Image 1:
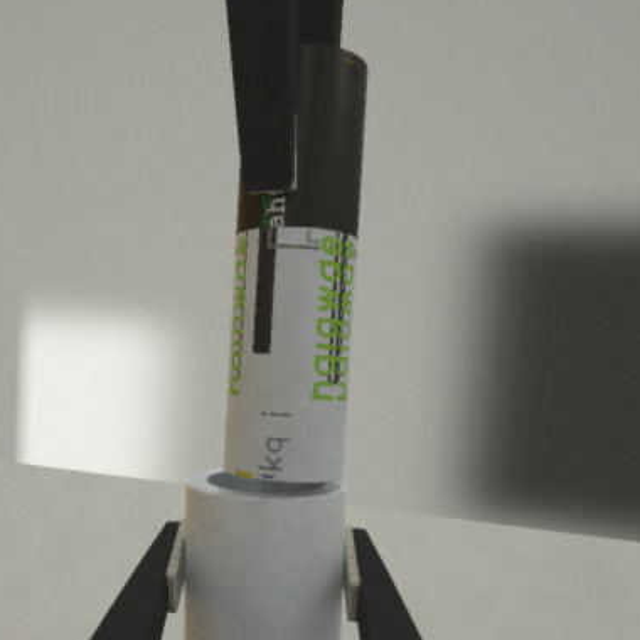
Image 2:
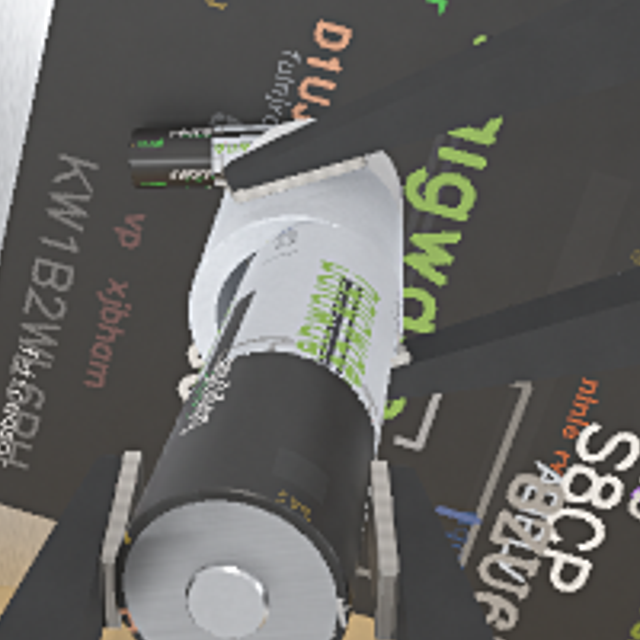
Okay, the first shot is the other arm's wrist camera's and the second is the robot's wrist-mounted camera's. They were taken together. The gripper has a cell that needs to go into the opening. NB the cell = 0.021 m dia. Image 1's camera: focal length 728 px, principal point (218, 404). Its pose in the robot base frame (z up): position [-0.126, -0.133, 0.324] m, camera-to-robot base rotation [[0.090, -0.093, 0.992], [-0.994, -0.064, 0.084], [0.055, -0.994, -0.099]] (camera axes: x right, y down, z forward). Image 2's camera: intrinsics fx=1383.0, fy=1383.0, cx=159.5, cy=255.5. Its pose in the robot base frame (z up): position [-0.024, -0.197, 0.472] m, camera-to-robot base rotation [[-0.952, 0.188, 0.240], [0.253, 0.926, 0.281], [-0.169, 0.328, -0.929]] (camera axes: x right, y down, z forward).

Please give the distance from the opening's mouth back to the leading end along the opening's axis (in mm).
2.0 mm
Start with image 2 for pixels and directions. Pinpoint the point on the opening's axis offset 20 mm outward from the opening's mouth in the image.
(283, 383)
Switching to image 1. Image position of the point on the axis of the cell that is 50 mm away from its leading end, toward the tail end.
(299, 187)
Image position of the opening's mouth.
(265, 480)
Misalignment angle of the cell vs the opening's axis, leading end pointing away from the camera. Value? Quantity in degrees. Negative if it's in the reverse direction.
-3
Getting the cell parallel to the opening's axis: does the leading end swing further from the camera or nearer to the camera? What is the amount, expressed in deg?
further, 3°
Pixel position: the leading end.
(282, 474)
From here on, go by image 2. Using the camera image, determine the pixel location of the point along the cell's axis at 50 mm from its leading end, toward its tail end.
(264, 482)
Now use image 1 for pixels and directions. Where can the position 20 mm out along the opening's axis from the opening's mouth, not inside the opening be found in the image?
(268, 370)
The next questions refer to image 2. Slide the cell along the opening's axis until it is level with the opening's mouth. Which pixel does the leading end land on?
(322, 291)
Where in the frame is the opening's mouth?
(294, 317)
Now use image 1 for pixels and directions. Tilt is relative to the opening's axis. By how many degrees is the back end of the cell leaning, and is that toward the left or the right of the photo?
2°, toward the right.
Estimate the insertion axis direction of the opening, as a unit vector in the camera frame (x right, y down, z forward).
[-0.02, 1.00, 0.10]
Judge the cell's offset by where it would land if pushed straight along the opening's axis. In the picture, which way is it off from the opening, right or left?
right
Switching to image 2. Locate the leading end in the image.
(321, 297)
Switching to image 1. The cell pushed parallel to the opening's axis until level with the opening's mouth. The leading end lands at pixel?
(282, 485)
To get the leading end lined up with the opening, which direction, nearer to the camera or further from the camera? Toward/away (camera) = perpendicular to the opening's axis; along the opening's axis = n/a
further
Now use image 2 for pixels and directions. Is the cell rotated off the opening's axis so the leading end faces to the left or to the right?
right
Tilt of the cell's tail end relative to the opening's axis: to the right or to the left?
left
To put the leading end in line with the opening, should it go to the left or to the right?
left
